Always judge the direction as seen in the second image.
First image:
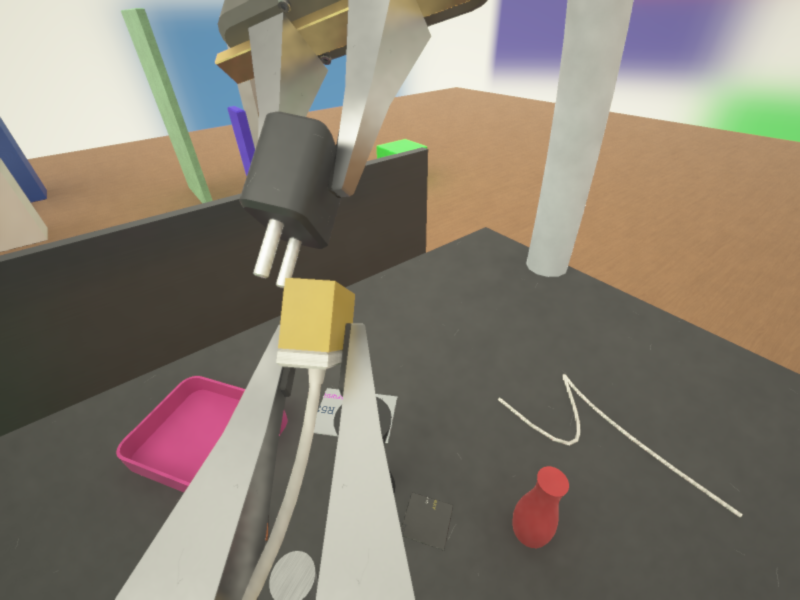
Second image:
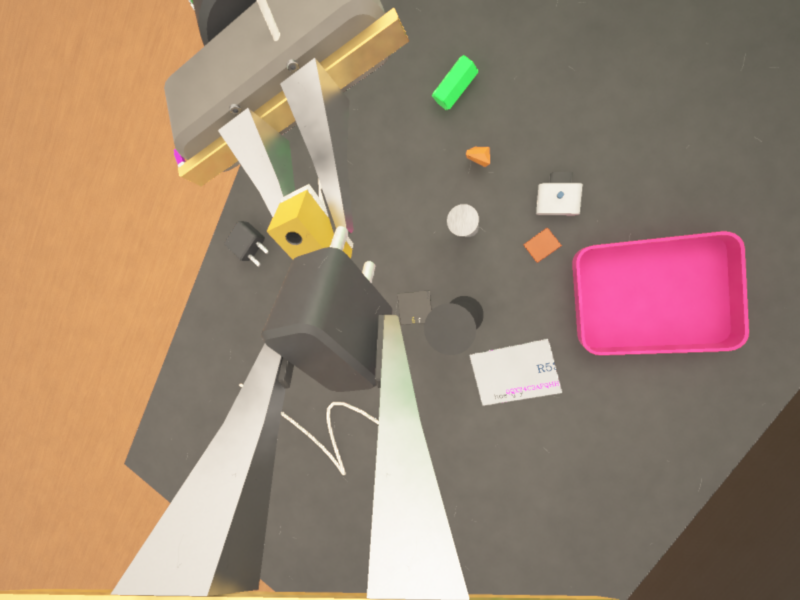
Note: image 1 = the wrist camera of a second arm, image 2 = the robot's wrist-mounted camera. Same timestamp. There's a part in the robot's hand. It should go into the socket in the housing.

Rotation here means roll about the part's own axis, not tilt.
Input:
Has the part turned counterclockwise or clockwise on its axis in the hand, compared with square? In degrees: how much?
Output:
Counterclockwise, 26°
